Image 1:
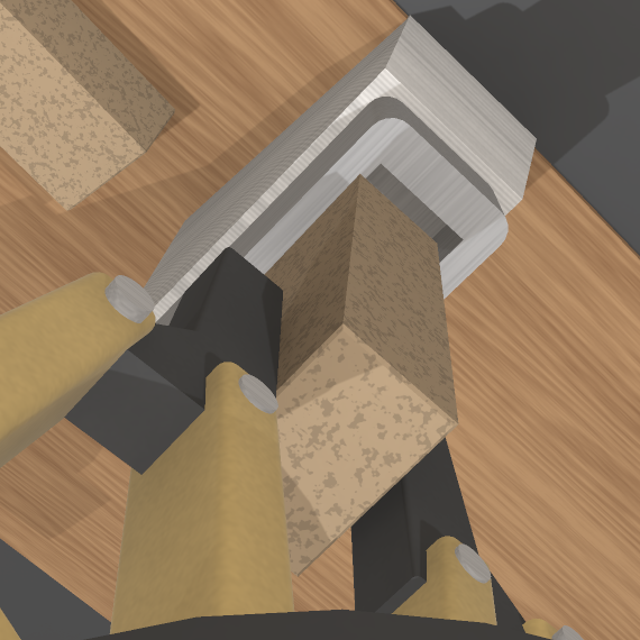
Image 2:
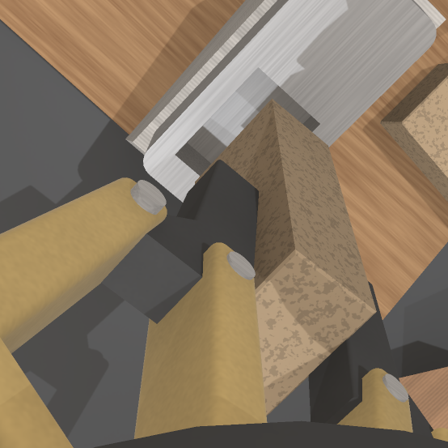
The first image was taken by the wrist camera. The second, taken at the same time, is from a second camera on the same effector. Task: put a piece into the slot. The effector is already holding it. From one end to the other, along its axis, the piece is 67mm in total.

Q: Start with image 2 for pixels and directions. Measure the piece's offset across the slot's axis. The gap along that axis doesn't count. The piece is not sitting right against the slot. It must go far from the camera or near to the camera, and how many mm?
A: Near to the camera, by 2 mm.

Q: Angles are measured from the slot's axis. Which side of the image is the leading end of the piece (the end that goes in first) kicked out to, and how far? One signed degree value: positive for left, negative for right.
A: 4°

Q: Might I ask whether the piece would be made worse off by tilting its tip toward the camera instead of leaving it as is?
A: Yes

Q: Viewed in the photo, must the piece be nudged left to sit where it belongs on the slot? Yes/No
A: Yes
